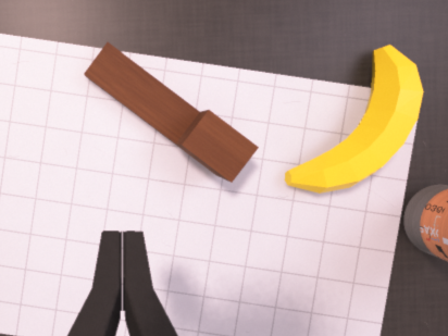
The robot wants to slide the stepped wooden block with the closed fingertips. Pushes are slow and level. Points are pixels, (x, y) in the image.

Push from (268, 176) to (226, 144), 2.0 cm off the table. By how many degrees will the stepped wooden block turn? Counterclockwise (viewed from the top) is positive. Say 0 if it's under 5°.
0
